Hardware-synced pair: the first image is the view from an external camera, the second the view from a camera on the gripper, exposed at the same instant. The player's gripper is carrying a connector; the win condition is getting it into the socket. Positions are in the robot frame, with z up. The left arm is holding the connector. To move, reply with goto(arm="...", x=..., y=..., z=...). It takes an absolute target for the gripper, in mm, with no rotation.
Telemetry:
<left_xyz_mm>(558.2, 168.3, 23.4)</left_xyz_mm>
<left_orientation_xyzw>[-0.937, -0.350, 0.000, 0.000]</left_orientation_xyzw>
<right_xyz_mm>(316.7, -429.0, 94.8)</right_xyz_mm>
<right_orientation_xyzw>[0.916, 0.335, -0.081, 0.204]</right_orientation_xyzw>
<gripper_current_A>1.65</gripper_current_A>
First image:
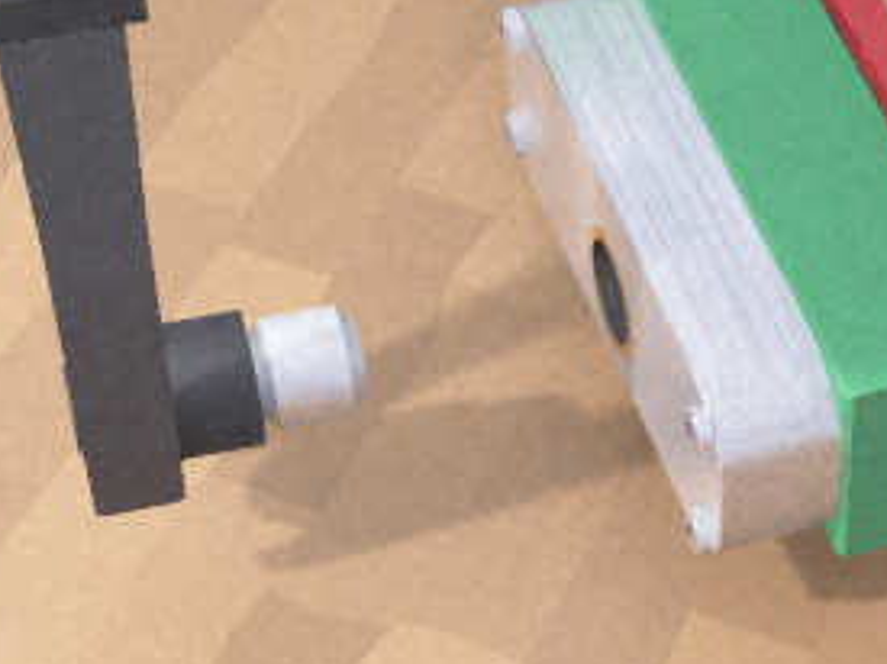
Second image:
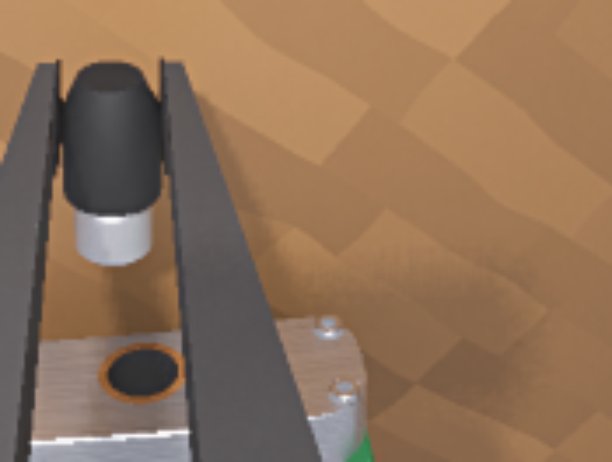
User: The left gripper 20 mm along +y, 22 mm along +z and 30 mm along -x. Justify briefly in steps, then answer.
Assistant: Now at (558.2, 168.3, 23.4)
Move by (-30.0, 20.0, 22.0)
x: 558.2 - 30.0 = 528.2
y: 168.3 + 20.0 = 188.3
z: 23.4 + 22.0 = 45.4
So: goto(arm="left", x=528.2, y=188.3, z=45.4)

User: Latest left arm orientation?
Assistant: [-0.937, -0.350, 0.000, 0.000]
